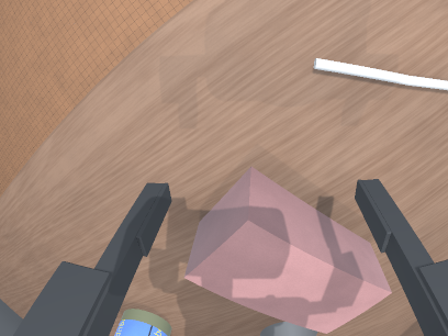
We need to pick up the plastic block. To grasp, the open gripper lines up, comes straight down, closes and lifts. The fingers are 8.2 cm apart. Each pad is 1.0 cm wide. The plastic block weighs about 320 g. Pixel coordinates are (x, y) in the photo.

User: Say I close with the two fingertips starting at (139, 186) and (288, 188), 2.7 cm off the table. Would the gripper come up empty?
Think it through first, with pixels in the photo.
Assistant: Way in: clear.
The fingers overlap it by 2.5 cm from their tips.
They only catch its edge, so the first finger pushes it aside.
Answer: Yes
